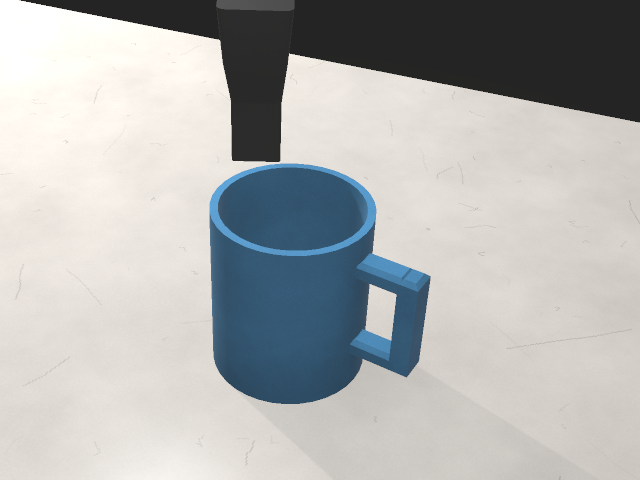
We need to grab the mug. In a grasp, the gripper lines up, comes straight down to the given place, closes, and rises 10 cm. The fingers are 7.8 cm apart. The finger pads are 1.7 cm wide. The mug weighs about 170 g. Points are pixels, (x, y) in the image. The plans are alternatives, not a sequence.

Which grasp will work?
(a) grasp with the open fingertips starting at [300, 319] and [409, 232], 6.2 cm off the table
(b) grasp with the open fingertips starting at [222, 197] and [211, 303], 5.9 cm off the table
(a)

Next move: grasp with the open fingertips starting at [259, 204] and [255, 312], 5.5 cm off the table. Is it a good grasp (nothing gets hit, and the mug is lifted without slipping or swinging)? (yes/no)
yes

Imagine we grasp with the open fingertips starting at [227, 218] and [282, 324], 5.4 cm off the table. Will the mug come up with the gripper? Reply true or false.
true

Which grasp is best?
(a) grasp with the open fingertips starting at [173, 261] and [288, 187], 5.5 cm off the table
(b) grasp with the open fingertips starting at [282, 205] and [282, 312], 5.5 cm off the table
(b)

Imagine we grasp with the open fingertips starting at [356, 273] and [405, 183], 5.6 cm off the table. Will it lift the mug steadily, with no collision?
No.

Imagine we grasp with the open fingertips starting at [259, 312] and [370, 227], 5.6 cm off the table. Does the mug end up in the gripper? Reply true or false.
true

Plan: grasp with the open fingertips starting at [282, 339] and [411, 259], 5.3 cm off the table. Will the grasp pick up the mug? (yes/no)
yes
